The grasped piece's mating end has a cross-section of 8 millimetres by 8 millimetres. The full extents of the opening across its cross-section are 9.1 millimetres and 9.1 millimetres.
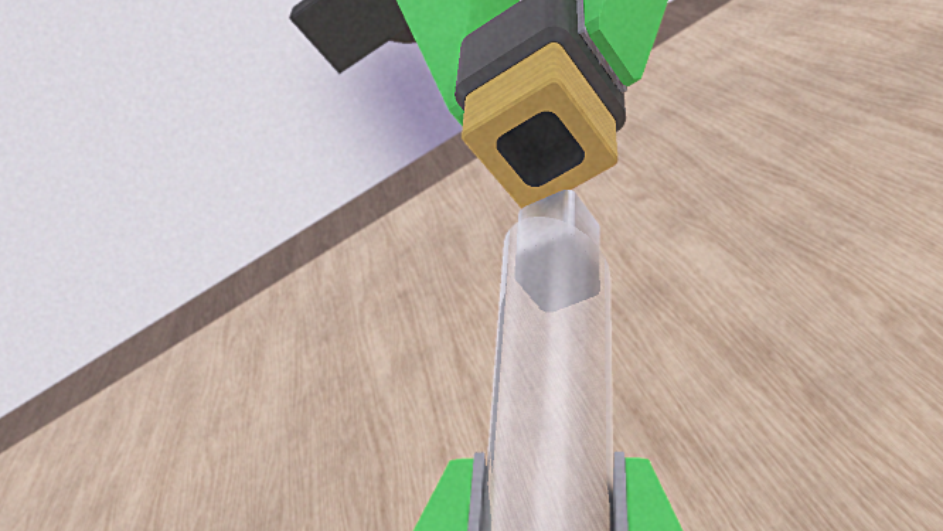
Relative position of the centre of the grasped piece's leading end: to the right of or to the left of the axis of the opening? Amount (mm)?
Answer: 2 mm right

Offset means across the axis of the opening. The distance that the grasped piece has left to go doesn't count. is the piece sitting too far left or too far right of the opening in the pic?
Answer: too far right

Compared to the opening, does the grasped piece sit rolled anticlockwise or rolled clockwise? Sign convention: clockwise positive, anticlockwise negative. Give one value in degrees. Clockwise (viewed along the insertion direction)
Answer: 4

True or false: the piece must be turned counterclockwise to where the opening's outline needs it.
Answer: True

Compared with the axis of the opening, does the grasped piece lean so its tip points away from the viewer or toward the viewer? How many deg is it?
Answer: 5° toward

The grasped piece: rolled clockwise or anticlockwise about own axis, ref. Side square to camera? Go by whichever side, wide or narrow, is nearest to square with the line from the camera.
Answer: Anticlockwise

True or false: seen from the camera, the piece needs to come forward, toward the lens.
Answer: True

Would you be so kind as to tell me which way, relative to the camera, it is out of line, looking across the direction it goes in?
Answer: Away from the camera
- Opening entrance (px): (540, 150)
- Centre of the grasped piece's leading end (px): (559, 219)
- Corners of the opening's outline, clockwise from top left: (490, 141), (550, 106), (590, 158), (531, 191)
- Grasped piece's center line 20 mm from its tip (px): (555, 340)
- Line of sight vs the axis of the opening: 33°
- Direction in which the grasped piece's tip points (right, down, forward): [0.02, -0.77, 0.64]
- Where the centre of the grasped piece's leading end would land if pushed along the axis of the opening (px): (559, 175)
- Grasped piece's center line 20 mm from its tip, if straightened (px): (560, 329)
